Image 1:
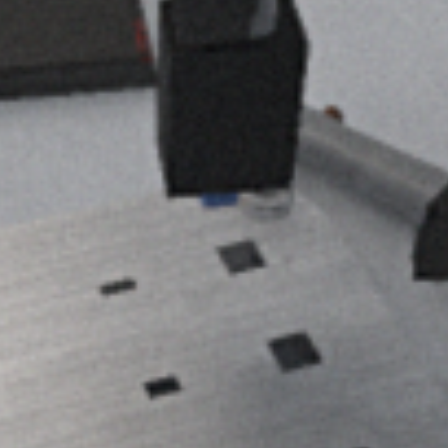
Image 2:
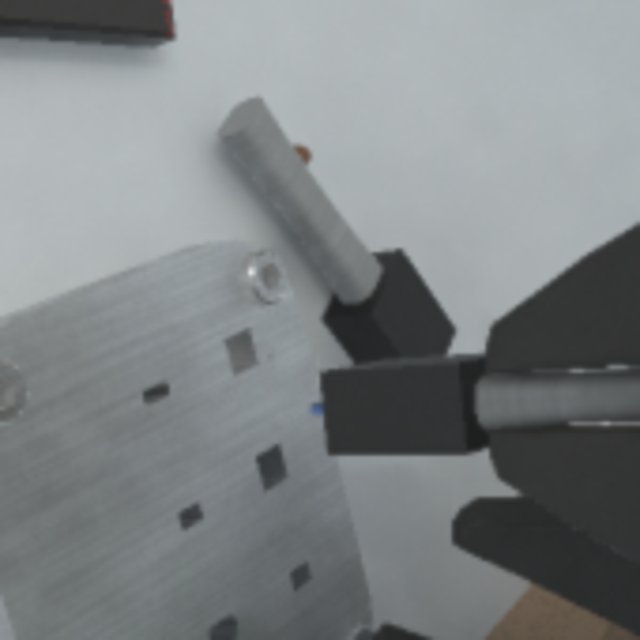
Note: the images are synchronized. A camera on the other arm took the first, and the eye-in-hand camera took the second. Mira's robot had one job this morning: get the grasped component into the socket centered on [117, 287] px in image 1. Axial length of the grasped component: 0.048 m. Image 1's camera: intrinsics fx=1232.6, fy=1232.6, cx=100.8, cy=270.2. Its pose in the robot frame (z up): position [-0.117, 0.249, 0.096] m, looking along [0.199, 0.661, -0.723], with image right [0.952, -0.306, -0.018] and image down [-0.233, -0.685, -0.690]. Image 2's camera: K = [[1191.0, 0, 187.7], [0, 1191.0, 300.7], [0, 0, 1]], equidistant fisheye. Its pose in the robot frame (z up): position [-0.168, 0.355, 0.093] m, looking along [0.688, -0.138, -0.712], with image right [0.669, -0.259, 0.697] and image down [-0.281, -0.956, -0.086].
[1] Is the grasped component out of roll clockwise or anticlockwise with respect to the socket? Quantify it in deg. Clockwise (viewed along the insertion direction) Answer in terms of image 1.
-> Unclear from this view: somewhere between 20° clockwise and 9° anticlockwise. I'd look again from closer, or from another side.
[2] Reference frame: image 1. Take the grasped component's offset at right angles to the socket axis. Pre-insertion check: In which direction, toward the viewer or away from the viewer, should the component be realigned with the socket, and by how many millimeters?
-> Away from the viewer, 1.6 mm
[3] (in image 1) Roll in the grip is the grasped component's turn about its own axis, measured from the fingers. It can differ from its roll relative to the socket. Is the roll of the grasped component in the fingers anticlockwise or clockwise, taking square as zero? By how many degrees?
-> Unclear from this view: probably between 5° clockwise and 25° anticlockwise. A closer look or another angle would help.
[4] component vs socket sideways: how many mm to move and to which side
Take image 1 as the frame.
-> 9.6 mm, left
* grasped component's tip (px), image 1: (219, 202)
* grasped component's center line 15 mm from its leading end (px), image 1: (228, 71)
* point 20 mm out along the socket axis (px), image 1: (115, 135)
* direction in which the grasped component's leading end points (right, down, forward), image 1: [0.02, 0.69, 0.72]
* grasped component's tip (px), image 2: (321, 407)
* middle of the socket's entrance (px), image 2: (156, 393)
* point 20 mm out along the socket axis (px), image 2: (308, 386)
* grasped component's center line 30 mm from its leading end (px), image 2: (595, 395)
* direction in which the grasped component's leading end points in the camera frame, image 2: [-0.70, 0.09, 0.71]
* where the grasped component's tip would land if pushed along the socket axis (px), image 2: (222, 410)
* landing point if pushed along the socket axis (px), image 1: (212, 301)
